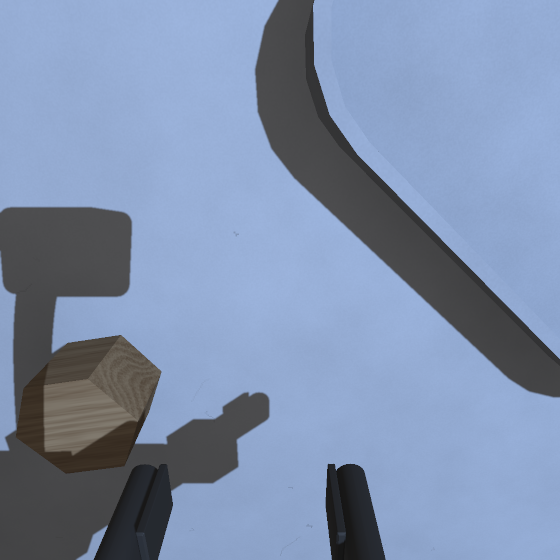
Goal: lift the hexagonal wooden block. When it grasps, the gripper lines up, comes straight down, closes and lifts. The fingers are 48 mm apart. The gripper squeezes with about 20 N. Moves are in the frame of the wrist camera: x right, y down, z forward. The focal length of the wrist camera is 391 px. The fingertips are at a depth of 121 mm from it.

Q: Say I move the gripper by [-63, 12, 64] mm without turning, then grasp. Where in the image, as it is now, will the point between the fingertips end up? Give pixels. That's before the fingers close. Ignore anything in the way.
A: [125, 438]

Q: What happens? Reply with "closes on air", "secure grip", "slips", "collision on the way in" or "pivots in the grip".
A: slips

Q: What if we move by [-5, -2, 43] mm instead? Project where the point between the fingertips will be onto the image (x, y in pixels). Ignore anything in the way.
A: [243, 426]

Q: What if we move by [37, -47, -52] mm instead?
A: [433, 370]

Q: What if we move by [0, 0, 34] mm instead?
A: [255, 439]

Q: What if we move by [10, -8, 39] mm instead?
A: [279, 415]

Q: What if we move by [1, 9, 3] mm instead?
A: [251, 509]

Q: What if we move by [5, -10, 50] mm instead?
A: [269, 402]

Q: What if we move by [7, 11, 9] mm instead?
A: [272, 501]
